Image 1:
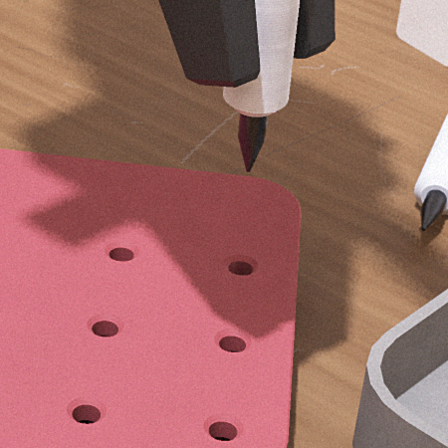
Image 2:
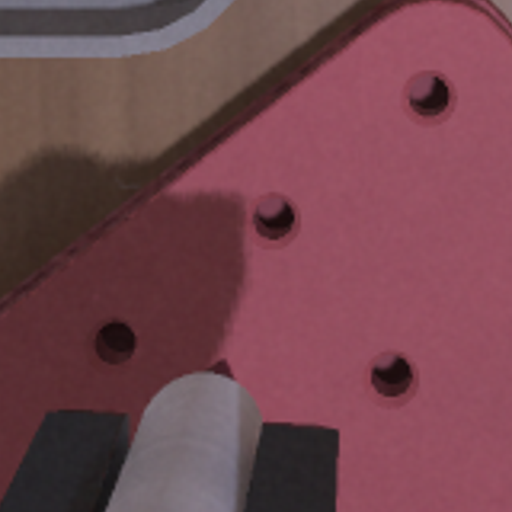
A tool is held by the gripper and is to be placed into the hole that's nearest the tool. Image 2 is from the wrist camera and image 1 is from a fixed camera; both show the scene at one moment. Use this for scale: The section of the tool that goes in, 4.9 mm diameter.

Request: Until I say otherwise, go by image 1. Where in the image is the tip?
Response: x=248, y=171

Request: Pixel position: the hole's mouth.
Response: x=232, y=340

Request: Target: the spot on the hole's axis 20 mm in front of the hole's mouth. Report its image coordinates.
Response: x=242, y=257

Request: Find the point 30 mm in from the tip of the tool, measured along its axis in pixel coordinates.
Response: x=262, y=24

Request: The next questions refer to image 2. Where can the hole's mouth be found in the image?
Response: x=272, y=221

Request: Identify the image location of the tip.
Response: x=223, y=362

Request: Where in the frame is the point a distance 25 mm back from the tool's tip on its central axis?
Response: x=186, y=488

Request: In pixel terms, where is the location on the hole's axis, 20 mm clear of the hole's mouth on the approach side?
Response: x=251, y=281

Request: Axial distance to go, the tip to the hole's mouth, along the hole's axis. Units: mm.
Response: 38.5 mm

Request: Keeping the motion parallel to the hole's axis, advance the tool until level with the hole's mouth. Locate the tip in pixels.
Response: x=270, y=230

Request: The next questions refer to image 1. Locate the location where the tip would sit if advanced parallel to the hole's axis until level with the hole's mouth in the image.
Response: x=229, y=337

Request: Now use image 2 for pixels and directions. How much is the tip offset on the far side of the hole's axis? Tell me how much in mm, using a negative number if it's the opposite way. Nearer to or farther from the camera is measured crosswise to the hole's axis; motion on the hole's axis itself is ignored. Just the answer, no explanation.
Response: 1.2

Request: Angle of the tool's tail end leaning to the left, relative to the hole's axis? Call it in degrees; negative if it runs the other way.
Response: -1

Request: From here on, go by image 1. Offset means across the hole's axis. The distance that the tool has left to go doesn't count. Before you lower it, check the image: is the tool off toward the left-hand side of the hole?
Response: Yes

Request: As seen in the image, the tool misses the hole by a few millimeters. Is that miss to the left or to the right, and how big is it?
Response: To the left, 0.8 mm
